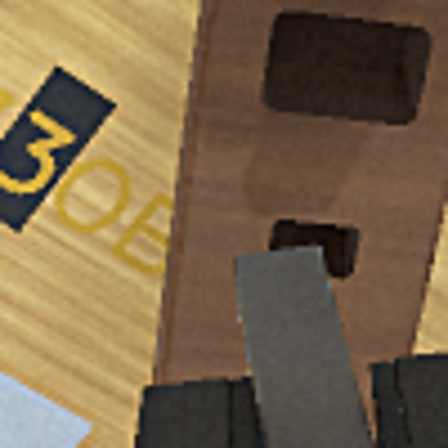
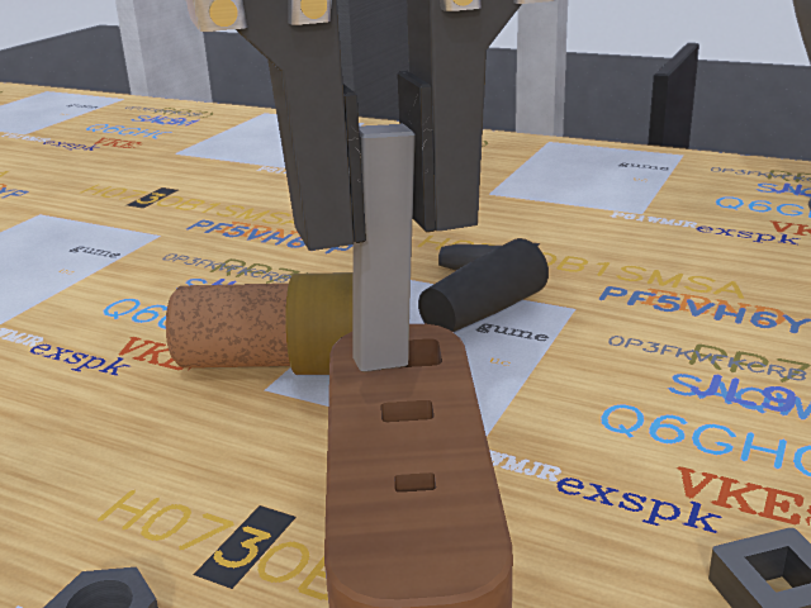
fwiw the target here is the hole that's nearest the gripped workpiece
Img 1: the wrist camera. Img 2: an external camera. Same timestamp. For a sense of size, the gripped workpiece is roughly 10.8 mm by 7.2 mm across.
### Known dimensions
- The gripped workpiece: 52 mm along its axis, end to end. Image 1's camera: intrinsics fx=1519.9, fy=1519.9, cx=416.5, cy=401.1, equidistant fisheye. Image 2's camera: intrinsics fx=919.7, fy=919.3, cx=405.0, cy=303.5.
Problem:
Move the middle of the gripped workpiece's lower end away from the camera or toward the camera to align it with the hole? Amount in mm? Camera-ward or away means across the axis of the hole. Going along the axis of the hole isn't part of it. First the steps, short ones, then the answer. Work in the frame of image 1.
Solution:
Image 1: tip at (278, 273), hole at (313, 249)
Image 2: tip at (380, 363), hole at (407, 410)
Let g be the gap along the axis, d the offset away from image 1's camera, and s the offset to the right in image 1
s ≈ -4.5 mm
In image 1 it looks 2.4 mm out along the axis: 0.5 g + 0.87 d + 0.02 s = 2.4
In image 2 it looks 10.5 mm out along the axis: 0.83 g - 0.53 d + 0.15 s = 10.5
Solving: g = 11.2 mm, d = -3.6 mm
Final answer: Away, 3.6 mm
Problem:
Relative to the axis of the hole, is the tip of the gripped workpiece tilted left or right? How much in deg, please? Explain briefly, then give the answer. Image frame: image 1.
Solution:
Tip at (278, 273)
30 mm back along its center line: (309, 416)
If it were straight, that would be at (290, 419)
The difference has a component of 19.5 px right
At about 9.58 px/mm, that's 19.5 / 9.58 = 2.0 mm
Its back end leans asin(2.0 / 30) = 4° that way, so its tip points left
Final answer: Left, 4°
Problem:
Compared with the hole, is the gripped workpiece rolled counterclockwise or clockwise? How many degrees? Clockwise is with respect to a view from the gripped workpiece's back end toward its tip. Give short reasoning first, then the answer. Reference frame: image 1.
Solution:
Across its tip, its midline runs from (239, 279) to (317, 267)
Matched to the hole, that would run from (239, 270) to (317, 276)
So it's rolled about 14° counterclockwise
Final answer: Counterclockwise, 14°
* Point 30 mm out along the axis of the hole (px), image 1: (329, 381)
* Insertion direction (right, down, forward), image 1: [-0.12, -0.58, 0.81]
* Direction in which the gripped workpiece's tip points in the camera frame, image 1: [-0.18, -0.57, 0.80]
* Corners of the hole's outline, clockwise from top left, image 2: (380, 402), (431, 399), (434, 419), (381, 422)
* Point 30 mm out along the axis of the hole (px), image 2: (401, 288)
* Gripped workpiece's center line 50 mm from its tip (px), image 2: (383, 136)
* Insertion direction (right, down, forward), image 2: [0.04, 0.89, 0.45]
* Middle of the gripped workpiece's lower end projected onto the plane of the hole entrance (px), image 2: (382, 406)
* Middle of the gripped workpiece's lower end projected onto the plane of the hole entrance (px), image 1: (275, 229)
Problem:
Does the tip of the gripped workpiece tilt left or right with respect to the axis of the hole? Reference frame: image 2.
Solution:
Left
